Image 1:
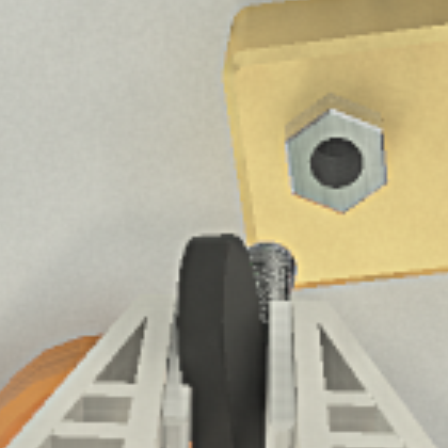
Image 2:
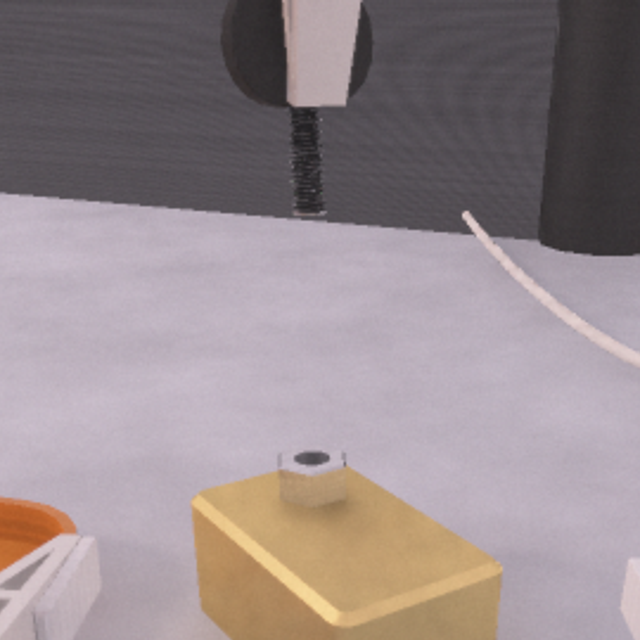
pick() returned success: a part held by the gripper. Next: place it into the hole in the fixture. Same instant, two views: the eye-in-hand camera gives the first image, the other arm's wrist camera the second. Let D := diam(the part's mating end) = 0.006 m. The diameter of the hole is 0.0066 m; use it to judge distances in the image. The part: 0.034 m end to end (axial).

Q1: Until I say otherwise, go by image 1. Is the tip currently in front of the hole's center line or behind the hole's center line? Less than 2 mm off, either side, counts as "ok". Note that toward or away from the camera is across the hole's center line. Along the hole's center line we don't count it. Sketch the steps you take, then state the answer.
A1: Image 1: tip at x=268, y=267, hole at x=336, y=163
Image 2: tip at x=309, y=214, hole at x=312, y=458
Let g be the gap along the axis, d the offset away from image 1's camera, and s the offset to the right in image 1
s ≈ -7.3 mm
In image 1 it looks 9.8 mm out along the axis: 0.34 g + 0.94 d + 0.05 s = 9.8
In image 2 it looks 40.6 mm out along the axis: 0.92 g - 0.16 d - 0.37 s = 40.6
Solving: g = 40.5 mm, d = -3.8 mm
Answer: In front

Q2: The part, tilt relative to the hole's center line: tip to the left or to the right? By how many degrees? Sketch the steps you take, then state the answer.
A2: Tip at x=268, y=267
30 mm back along its center line: x=221, y=413
If it were straight, that would be at x=258, y=415
The difference has a component of 37.0 px to the left
At about 12.38 px/mm, that's 37.0 / 12.38 = 3.0 mm
Its rear end leans asin(3.0 / 30) = 6° that way, so its tip points to the right
Answer: 6 degrees right
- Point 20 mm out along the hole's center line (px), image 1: x=338, y=223
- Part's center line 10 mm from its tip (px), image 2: x=305, y=148
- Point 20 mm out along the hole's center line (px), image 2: x=309, y=350
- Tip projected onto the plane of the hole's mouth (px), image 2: x=314, y=440
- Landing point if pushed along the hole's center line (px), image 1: x=277, y=134
